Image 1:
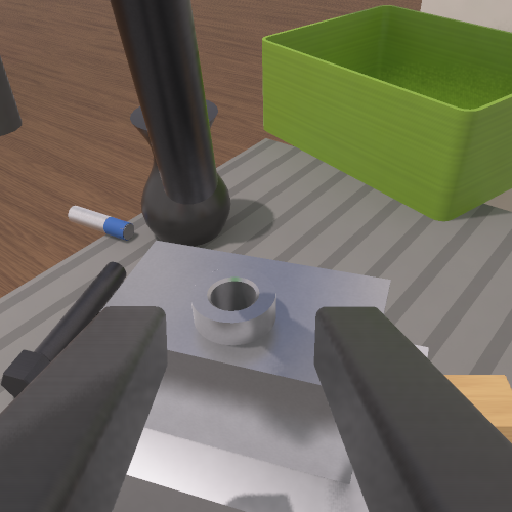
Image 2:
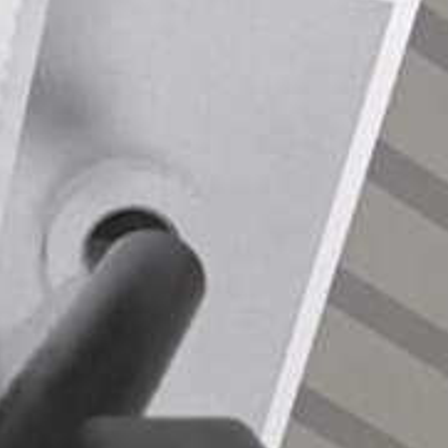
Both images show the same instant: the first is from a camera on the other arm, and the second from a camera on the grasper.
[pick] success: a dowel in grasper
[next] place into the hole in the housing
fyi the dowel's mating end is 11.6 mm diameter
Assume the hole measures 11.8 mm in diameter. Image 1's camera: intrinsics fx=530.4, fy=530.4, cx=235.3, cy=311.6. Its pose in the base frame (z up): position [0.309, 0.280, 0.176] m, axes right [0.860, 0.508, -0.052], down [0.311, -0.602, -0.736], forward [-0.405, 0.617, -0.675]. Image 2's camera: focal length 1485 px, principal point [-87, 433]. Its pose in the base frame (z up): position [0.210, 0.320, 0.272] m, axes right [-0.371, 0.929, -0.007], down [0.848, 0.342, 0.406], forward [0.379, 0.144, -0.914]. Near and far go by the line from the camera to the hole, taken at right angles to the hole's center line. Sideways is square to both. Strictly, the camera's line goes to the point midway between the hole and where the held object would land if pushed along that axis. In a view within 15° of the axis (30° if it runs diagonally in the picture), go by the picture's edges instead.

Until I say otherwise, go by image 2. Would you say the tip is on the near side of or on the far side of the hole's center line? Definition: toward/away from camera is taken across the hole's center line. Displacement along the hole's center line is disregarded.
near side
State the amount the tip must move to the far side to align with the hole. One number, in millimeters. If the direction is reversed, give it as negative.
7.1
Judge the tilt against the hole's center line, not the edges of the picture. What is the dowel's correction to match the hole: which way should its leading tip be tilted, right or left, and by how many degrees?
Left, 18.1 degrees
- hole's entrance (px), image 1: [233, 293]
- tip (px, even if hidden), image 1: [191, 186]
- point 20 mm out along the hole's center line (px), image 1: [228, 227]
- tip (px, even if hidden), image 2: [154, 278]
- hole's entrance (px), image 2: [130, 255]
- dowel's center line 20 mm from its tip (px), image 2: [112, 345]
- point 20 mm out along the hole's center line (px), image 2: [152, 306]
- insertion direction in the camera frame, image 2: [0.01, -0.41, 0.91]
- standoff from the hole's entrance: 31.1 mm
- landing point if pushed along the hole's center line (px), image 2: [119, 201]
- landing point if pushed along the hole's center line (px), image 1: [204, 296]
